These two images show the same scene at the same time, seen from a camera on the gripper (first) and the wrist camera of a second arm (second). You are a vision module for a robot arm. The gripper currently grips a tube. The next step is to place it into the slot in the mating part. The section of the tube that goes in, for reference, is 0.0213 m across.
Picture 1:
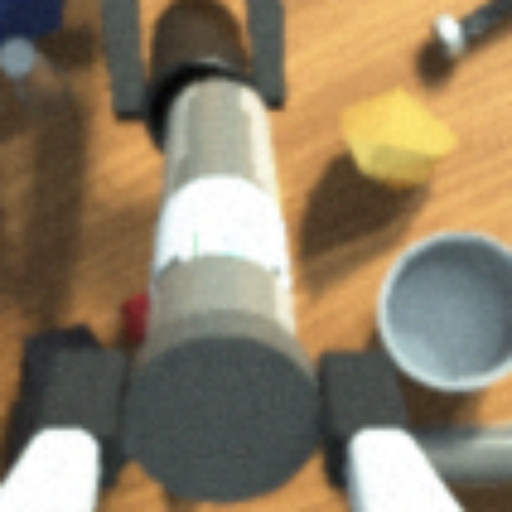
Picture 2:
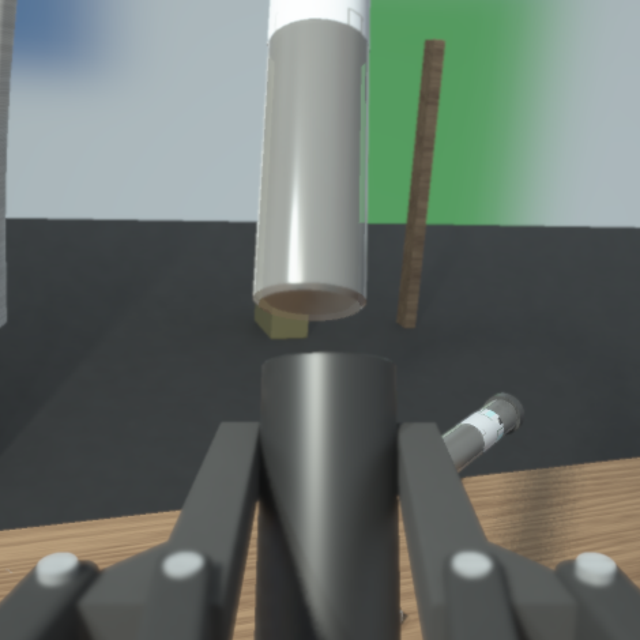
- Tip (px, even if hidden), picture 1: (217, 128)
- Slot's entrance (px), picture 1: (199, 115)
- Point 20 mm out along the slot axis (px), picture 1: (200, 143)
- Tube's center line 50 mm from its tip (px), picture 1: (219, 224)
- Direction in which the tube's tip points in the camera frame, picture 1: [-0.01, -0.52, 0.86]
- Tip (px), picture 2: (309, 306)
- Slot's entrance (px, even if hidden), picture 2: (329, 365)
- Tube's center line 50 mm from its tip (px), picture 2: (317, 76)
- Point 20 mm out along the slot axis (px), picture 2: (329, 263)
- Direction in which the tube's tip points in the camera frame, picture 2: [-0.02, 0.95, -0.31]
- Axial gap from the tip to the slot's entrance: 11 mm
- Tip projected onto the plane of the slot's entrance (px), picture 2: (308, 365)
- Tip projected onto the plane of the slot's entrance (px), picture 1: (216, 113)

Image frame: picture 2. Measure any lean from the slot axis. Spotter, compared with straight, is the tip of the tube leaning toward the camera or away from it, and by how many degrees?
Toward the camera, 2°

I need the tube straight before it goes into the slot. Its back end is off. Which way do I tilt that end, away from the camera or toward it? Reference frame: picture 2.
Toward the camera.

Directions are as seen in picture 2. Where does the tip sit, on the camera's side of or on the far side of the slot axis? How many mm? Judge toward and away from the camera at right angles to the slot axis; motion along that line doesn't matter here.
0 mm

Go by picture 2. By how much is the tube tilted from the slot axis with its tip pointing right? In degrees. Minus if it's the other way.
-1
